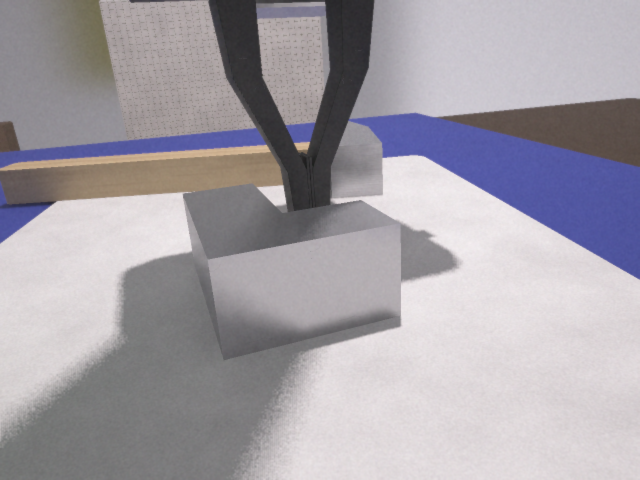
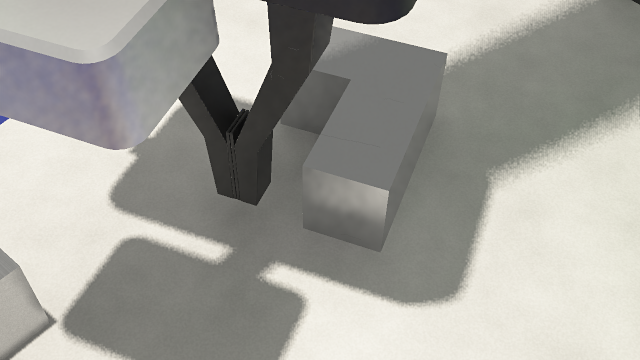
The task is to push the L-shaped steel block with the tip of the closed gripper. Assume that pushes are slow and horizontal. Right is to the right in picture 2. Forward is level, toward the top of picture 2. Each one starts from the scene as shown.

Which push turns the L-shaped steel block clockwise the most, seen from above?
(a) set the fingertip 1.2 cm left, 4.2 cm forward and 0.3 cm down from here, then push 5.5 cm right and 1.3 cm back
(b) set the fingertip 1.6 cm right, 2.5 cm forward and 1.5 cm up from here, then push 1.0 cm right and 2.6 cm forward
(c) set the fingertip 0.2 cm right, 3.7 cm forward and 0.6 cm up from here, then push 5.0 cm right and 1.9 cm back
(b)

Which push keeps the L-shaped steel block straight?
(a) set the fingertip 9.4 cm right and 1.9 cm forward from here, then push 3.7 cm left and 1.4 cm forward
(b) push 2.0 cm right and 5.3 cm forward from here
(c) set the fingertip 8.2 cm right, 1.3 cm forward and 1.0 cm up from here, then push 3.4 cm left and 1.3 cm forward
(c)

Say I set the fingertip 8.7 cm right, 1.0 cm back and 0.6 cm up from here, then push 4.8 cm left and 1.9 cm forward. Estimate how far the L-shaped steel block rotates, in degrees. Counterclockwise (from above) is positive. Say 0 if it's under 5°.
-28

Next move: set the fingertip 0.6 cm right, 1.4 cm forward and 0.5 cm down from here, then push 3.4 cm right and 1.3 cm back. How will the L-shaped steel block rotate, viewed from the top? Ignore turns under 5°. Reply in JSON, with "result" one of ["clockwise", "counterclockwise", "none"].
{"result": "counterclockwise"}

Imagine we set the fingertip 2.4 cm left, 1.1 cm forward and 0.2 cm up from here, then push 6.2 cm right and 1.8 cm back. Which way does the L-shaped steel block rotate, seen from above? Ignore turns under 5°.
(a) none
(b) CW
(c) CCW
c
